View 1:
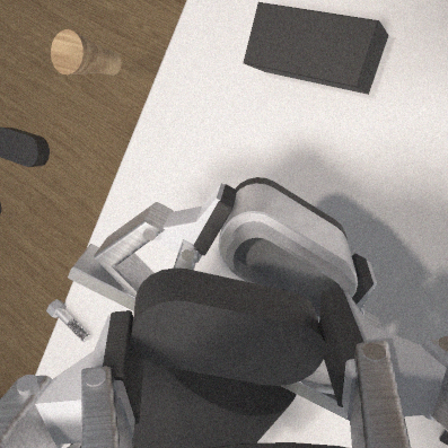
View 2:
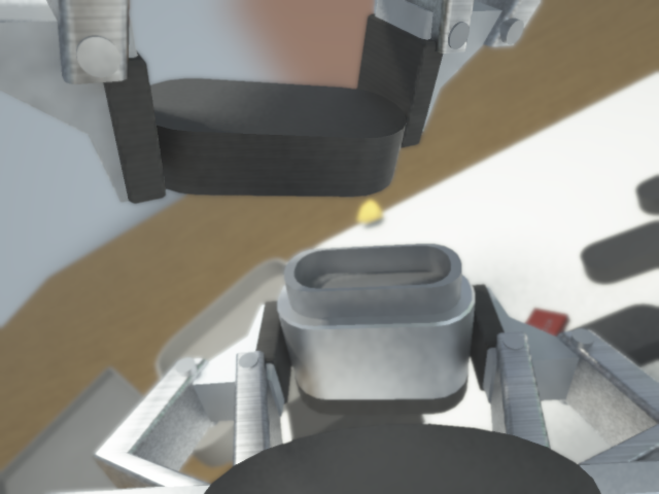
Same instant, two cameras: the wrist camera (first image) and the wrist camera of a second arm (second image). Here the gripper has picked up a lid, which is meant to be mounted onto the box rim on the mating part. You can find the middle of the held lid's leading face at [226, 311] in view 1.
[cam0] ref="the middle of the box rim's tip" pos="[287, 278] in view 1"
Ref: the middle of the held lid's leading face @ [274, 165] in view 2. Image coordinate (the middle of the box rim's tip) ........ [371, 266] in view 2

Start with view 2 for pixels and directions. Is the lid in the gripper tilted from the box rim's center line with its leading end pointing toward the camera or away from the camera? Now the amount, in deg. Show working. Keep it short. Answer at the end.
Leading end at [274, 165]
10 mm back along its center line: [276, 117]
If it were straight, that would be at [264, 116]
The difference has a component of 1.8 px toward the camera
At about 1.83 px/mm, that's 1.8 / 1.83 = 1.0 mm
Its tail end leans asin(1.0 / 10) = 6° that way, so its leading end points away from the camera
So: Away, 6 degrees

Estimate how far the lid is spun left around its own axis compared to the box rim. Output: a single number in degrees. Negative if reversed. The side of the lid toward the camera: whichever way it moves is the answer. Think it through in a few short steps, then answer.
Across its leading end, its midline runs from [145, 161] to [390, 168]
Matched to the box rim, that would run from [153, 147] to [394, 182]
So it's rolled about 13° right
So: -13

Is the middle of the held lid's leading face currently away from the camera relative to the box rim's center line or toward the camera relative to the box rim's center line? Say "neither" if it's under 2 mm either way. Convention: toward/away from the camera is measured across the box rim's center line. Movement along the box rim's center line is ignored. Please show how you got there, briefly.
View 2: leading end at [274, 165], box rim at [371, 266]
View 1: leading end at [226, 311], box rim at [287, 278]
Let g be the gap along the axis, d the offset away from view 2's camera, and s the offset to the right in view 2
s ≈ -17.5 mm
In view 2 it looks 21.6 mm out along the axis: 0.78 g + 0.62 d + 0.06 s = 21.6
In view 1 it looks 8.5 mm out along the axis: 0.49 g - 0.78 d + 0.39 s = 8.5
Solving: g = 29.8 mm, d = -0.9 mm
So: neither

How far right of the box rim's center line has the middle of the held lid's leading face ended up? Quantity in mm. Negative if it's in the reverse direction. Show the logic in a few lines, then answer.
Leading end at [274, 165], box rim at [371, 266]
Gap along the axis ≈ 29.7 mm
Pushed straight on, it lands at [298, 279]
Its miss has a component of 73.4 px left
Scale that way ≈ 4.2 px/mm
Offset = 73.4 / 4.2 = 17.5 mm
So: -17.5

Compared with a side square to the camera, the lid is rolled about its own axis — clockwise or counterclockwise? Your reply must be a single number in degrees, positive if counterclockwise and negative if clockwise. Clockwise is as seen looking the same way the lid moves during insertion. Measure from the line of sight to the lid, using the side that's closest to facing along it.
4

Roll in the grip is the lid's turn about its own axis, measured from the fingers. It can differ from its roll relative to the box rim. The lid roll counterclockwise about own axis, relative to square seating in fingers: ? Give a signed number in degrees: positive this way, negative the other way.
-23
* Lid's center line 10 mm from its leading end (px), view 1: [229, 339]
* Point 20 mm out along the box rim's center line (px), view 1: [288, 313]
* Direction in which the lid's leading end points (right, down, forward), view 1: [0.00, -0.60, 0.80]
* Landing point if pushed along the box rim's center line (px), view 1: [235, 259]
